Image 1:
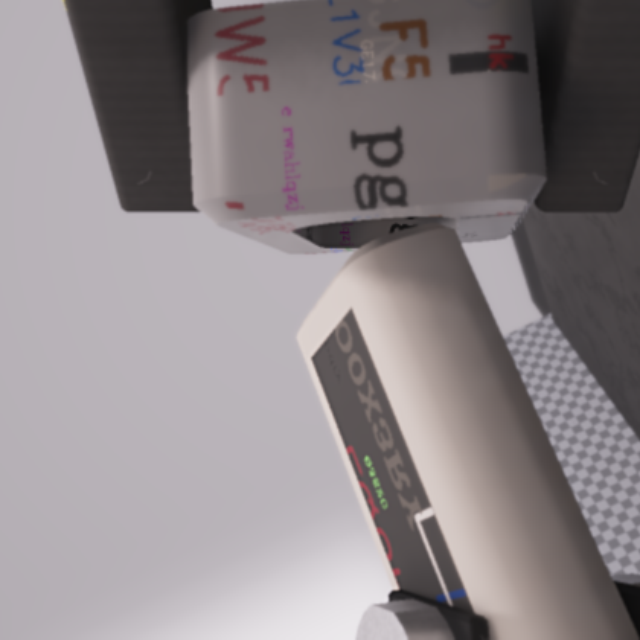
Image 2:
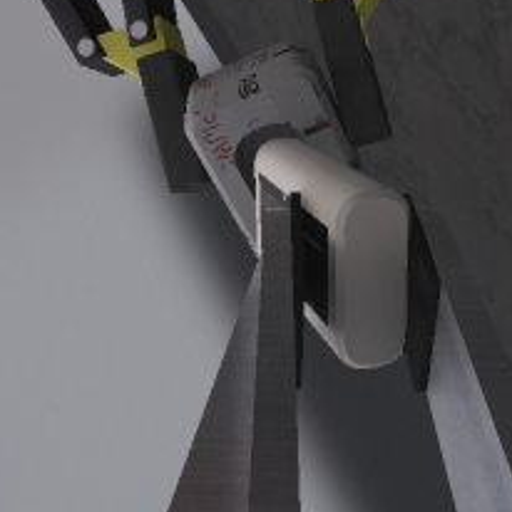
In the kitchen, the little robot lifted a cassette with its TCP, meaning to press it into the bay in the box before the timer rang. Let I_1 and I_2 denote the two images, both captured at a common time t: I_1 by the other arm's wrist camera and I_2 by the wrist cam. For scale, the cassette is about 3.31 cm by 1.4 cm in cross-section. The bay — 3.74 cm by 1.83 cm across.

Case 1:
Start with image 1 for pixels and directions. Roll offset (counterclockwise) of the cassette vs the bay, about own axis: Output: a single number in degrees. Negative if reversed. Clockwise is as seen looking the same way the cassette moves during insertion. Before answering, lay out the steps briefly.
Across its tip, its midline runs from [324, 292] to [408, 267]
Matched to the bay, that would run from [323, 298] to [410, 261]
So it's rolled about 26° clockwise
Answer: -26
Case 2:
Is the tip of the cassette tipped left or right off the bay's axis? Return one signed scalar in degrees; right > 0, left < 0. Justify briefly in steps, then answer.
Tip at [367, 279]
30 mm back along its center line: [466, 521]
If it were straight, that would be at [384, 535]
The difference has a component of 81.8 px right
At about 8.76 px/mm, that's 81.8 / 8.76 = 9.3 mm
Its rear end leans asin(9.3 / 30) = 18° that way, so its tip points left
Answer: -18
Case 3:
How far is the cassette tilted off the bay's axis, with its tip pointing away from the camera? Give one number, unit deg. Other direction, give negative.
12
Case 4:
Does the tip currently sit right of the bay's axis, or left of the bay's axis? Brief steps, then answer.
Tip at [367, 279], bay at [381, 234]
Gap along the axis ≈ 5.3 mm
Pushed straight in, it lands at [364, 236]
Its miss has a component of 17.8 px left
Scale that way ≈ 8.26 px/mm
Offset = 17.8 / 8.26 = 2.2 mm
Answer: Left
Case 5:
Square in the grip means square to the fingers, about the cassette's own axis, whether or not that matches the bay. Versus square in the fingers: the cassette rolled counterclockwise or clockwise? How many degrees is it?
3° counterclockwise
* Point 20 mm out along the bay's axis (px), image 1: [393, 402]
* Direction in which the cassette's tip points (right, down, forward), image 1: [-0.37, -0.88, 0.31]
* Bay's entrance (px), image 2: [289, 189]
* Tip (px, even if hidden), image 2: [282, 203]
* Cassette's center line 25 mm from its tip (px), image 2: [314, 230]
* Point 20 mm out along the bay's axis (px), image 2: [294, 233]
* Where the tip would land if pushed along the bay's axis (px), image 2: [281, 192]
